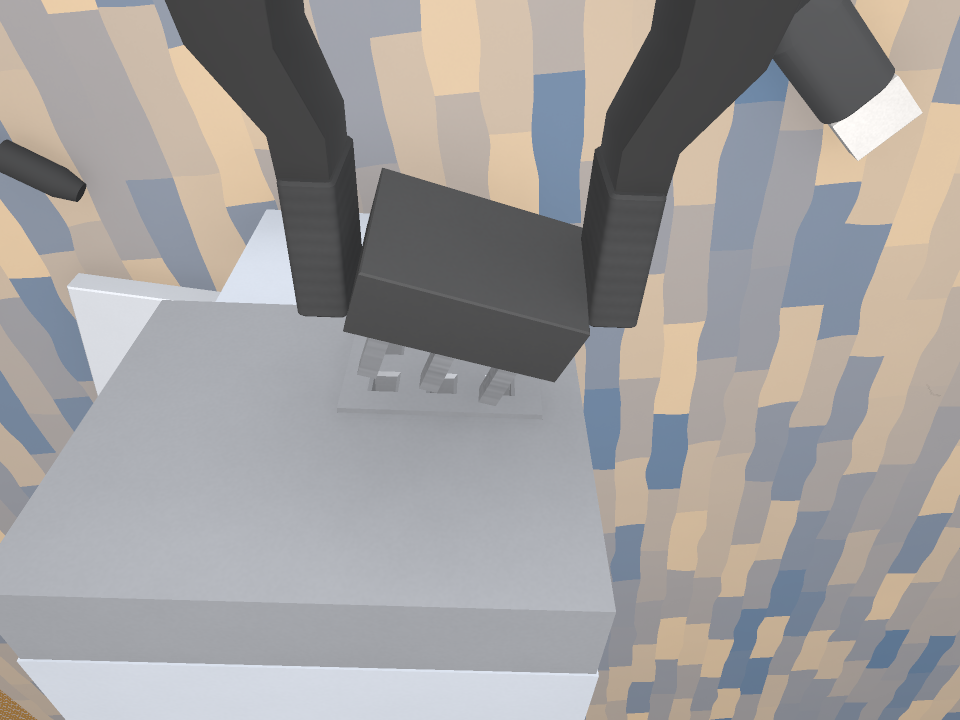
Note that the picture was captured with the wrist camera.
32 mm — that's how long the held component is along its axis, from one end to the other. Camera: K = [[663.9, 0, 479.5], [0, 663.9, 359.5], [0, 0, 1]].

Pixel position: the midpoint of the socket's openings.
(443, 364)
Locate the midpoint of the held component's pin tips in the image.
(431, 358)
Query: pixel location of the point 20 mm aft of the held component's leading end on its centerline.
(461, 294)
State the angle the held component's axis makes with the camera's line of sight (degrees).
38
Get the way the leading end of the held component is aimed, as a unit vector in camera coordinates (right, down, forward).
[-0.32, 0.56, 0.76]
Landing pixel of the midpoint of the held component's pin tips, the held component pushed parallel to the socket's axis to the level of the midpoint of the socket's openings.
(432, 387)
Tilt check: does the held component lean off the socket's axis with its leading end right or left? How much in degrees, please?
16° left
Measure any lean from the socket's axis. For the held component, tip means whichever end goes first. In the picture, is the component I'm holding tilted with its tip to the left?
Yes
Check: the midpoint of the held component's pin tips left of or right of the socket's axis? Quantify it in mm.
2.4 mm left
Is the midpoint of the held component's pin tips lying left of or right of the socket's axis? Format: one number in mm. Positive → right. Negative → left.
-2.4
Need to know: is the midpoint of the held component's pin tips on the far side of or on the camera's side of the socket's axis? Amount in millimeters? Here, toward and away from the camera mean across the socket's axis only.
7.4 mm to the camera's side
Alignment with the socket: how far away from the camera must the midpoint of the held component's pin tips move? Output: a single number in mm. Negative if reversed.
7.4
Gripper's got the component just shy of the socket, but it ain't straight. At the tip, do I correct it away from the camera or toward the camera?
Toward
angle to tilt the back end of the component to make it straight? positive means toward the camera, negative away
-15°
